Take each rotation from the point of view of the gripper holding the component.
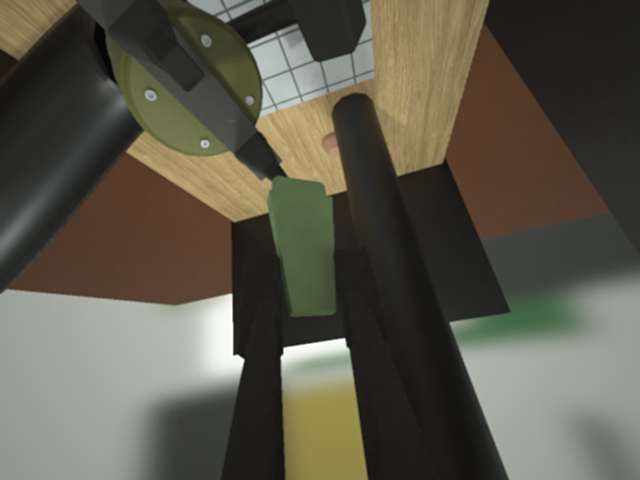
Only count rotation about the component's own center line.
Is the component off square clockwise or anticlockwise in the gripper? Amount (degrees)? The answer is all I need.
clockwise, 16°
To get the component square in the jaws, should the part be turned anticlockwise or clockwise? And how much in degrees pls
anticlockwise, 16°
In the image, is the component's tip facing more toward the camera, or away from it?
away
